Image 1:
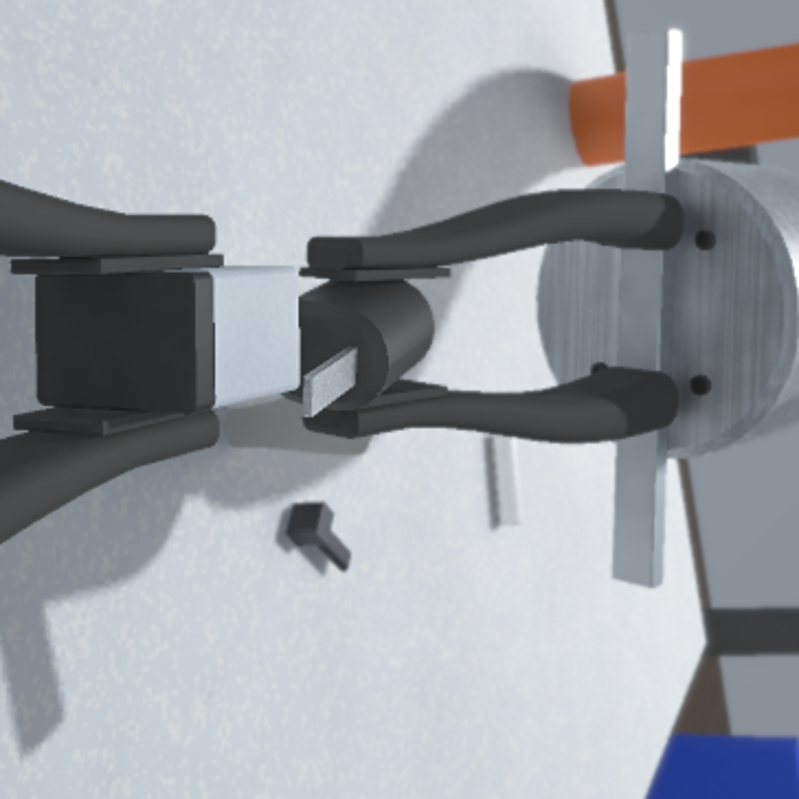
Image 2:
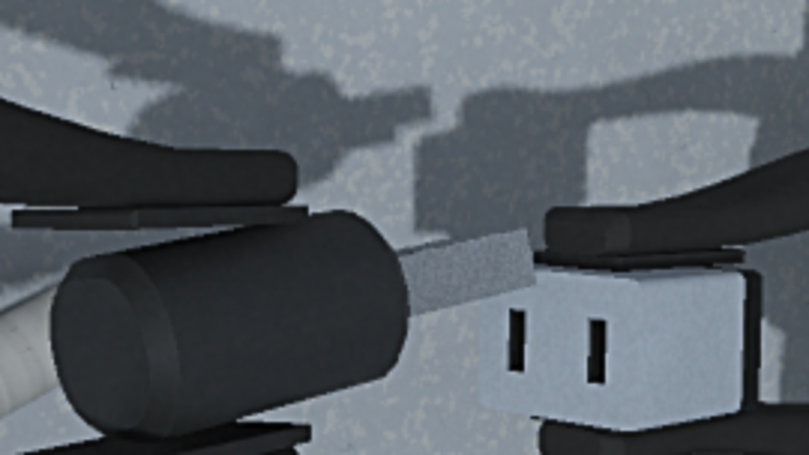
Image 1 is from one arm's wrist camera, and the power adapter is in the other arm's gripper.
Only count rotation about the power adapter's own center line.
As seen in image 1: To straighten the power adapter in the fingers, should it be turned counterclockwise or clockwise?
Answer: counterclockwise
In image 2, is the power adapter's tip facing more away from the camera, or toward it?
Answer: away
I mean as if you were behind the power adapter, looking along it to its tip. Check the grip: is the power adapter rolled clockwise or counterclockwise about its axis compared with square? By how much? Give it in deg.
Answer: 5° counterclockwise
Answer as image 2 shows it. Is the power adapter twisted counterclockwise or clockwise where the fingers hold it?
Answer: counterclockwise
